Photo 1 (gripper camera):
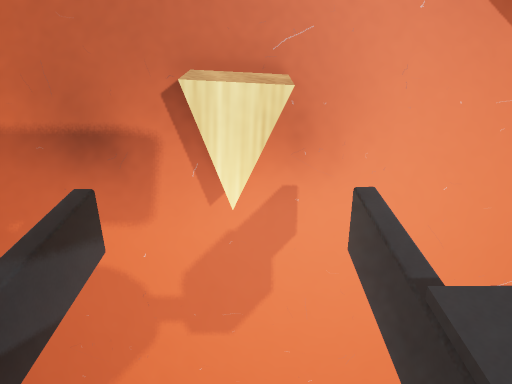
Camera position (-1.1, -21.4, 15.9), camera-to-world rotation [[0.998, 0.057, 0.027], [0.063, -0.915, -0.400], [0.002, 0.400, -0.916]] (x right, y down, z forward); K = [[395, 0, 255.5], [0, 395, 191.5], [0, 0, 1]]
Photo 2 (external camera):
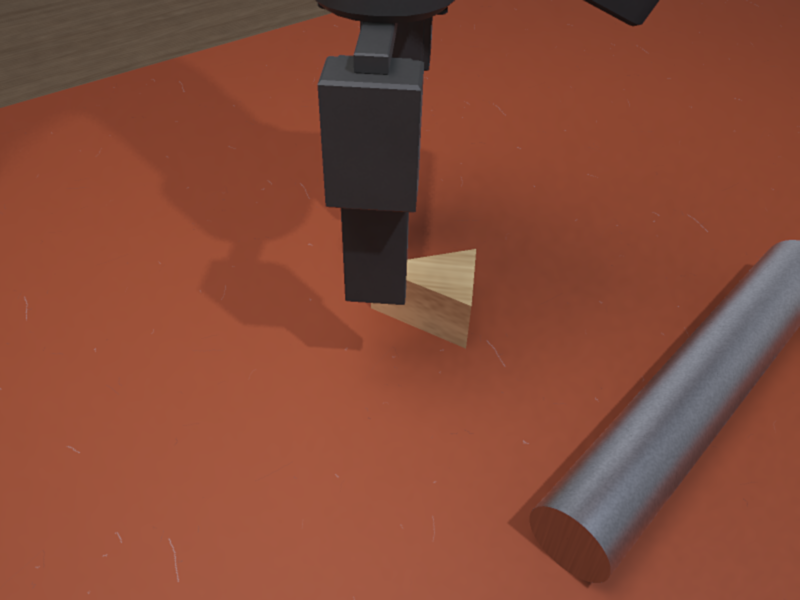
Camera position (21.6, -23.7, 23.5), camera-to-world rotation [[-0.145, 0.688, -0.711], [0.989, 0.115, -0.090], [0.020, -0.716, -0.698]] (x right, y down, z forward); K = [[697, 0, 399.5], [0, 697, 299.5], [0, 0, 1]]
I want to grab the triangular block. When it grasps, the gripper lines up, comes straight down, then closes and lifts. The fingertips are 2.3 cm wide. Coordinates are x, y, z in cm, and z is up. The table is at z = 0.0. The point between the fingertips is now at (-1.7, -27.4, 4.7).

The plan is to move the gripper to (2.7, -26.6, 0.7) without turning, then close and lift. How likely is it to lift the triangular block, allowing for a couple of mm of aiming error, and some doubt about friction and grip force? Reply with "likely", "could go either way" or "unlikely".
unlikely

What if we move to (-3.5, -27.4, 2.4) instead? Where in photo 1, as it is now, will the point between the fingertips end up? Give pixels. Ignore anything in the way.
(180, 188)

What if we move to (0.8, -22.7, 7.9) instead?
(350, 94)

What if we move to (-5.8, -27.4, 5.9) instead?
(81, 231)

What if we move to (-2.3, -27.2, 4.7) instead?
(207, 215)
